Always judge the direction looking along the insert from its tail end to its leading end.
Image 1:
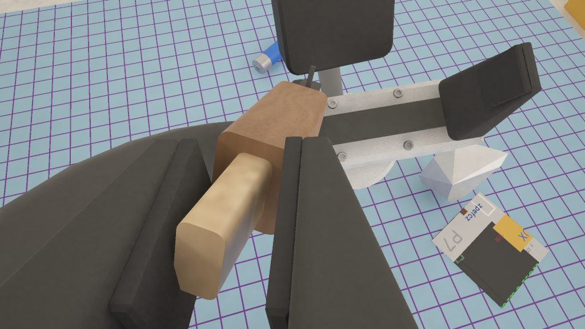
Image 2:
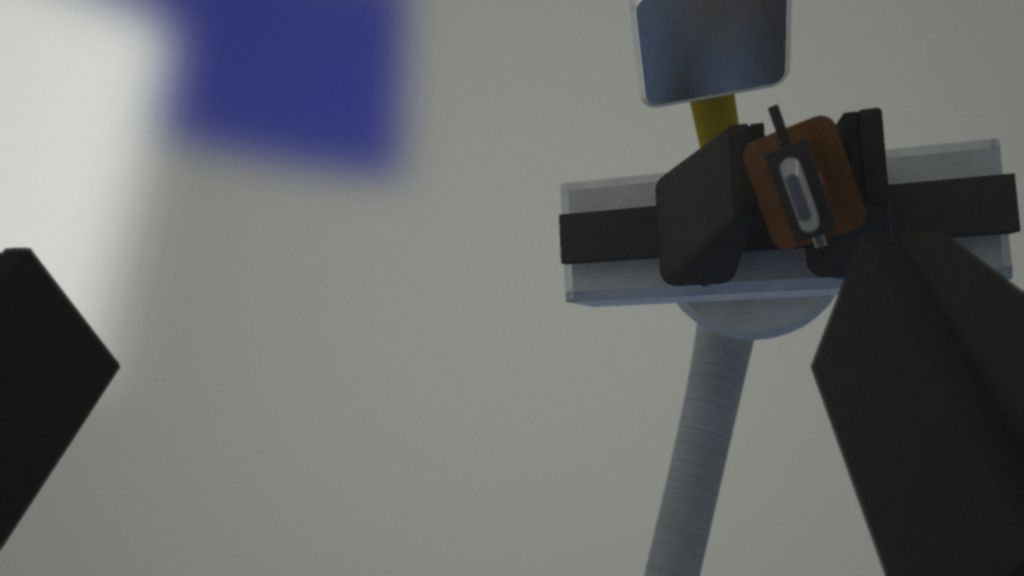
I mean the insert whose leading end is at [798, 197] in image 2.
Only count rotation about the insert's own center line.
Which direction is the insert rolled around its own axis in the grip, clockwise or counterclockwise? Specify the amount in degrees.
clockwise, 16°

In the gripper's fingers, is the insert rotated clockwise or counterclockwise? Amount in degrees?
clockwise, 16°

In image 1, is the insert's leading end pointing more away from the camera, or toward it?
away
